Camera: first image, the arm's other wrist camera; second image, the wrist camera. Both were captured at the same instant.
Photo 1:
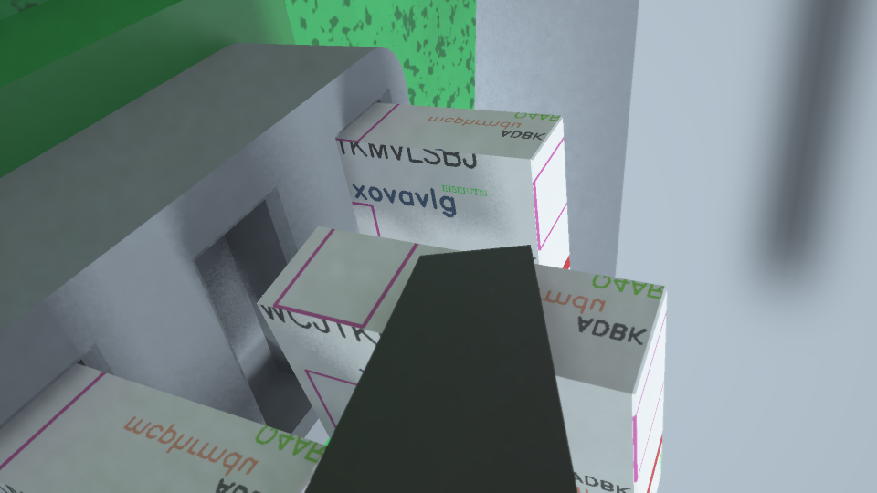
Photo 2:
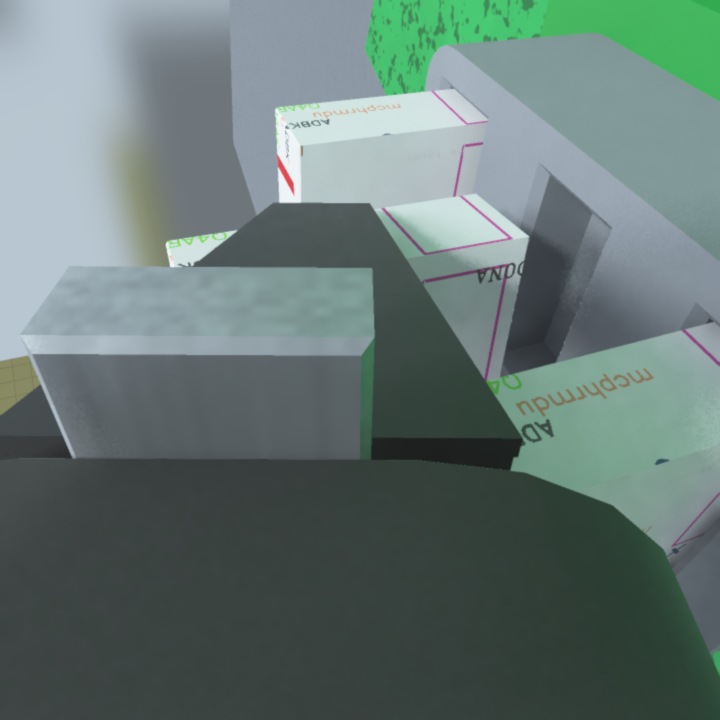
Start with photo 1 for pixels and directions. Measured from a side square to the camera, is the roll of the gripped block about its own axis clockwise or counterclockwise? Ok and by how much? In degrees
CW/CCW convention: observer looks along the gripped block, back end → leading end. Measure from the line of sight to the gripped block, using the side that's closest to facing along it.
Clockwise, 31°
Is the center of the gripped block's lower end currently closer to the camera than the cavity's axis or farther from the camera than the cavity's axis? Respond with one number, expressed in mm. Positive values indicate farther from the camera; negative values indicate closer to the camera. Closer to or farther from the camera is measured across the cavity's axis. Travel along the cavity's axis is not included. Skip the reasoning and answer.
-1
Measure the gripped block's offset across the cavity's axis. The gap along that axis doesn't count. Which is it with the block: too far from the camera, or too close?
Too close to the camera, 1 mm.
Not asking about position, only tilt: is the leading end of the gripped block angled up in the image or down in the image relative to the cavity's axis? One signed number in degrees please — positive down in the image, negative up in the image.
0
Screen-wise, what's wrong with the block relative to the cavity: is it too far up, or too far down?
It's too far down on the screen.
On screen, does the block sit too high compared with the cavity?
No
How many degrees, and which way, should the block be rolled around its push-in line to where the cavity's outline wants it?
7° clockwise.
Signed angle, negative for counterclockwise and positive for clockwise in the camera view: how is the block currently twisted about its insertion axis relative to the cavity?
-7°
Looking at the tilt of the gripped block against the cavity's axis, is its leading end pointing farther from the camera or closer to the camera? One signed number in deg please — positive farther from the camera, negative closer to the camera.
0
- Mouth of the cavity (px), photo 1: (279, 334)
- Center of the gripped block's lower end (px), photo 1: (331, 356)
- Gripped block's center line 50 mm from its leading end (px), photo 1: (591, 425)
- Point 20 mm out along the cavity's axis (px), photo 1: (363, 355)
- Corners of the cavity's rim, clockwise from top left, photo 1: (203, 262), (273, 200), (335, 387), (285, 453)
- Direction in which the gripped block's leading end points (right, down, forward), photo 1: [-0.89, -0.15, 0.43]
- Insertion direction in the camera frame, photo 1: [-0.89, -0.15, 0.43]
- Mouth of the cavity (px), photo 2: (534, 304)
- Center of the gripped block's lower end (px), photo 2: (483, 323)
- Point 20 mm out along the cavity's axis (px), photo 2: (452, 323)
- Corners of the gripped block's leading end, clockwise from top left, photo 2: (477, 193), (530, 236), (487, 437), (449, 385)
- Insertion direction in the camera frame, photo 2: [0.94, -0.22, 0.28]
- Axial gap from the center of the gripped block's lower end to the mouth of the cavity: 14 mm
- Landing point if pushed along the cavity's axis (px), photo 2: (539, 310)
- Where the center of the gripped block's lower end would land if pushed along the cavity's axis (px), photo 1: (273, 341)
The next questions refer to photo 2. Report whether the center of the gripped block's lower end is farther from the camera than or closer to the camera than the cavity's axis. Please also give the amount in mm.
Closer, 1 mm
